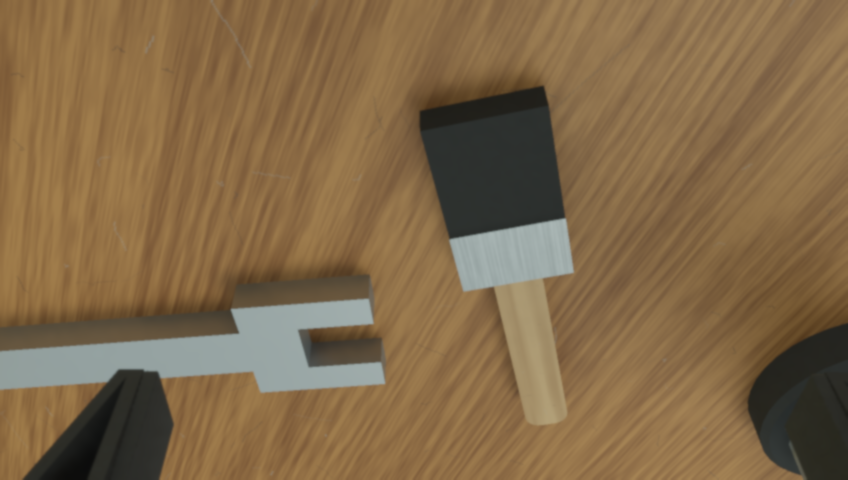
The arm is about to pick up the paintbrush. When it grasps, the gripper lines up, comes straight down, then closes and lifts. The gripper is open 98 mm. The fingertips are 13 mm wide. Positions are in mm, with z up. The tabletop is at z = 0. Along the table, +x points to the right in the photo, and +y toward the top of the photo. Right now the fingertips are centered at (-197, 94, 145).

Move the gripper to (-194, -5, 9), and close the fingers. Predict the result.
It's held firmly, and lifts cleanly.

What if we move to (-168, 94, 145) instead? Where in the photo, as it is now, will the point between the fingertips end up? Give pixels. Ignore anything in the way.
(672, 396)

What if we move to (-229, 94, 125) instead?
(293, 303)
